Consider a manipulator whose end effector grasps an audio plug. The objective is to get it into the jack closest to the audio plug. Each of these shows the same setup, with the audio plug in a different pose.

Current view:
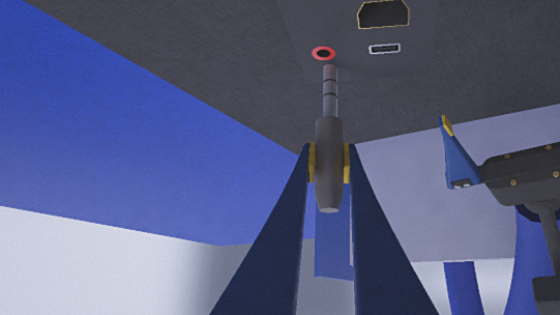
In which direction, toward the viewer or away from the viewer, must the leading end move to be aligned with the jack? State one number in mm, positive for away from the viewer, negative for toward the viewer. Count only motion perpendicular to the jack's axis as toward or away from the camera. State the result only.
-7.9

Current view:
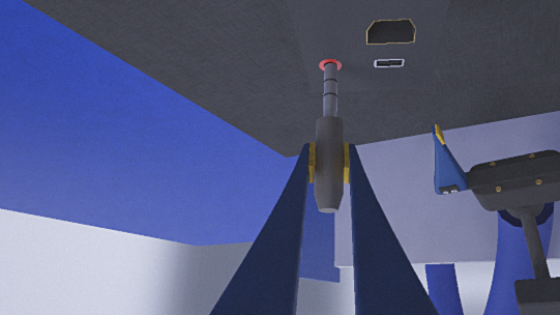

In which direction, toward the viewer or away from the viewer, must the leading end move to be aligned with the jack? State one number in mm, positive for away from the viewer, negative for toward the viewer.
1.3

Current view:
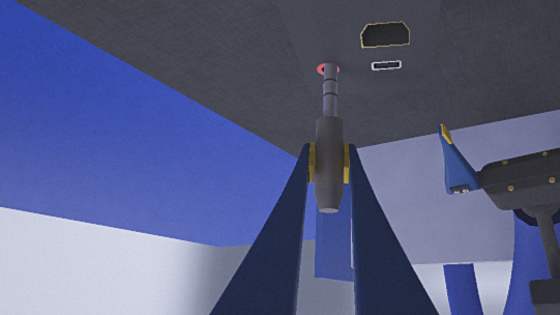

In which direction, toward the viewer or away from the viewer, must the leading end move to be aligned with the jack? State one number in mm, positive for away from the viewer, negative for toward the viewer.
3.8

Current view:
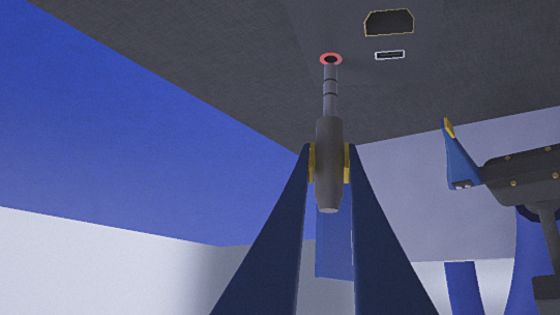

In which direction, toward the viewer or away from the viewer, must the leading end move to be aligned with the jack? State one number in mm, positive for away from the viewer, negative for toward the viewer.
0.0

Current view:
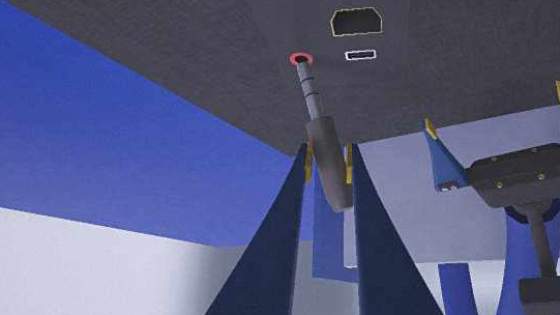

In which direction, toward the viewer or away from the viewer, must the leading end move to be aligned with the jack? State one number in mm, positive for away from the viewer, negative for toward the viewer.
1.1

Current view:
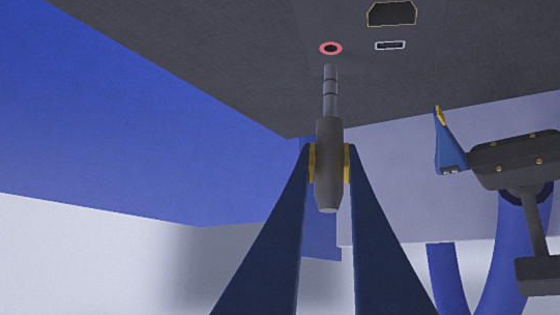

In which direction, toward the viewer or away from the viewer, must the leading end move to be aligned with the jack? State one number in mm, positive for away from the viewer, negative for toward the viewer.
-2.3

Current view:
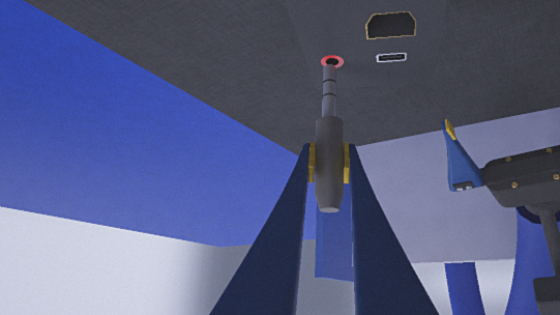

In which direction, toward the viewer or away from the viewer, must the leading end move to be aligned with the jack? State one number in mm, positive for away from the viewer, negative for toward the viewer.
-1.1

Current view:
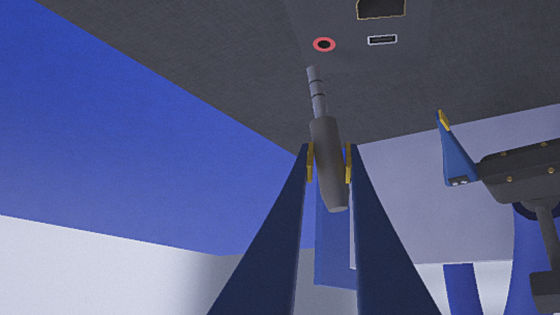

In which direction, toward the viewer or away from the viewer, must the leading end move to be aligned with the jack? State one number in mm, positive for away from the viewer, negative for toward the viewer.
-2.2
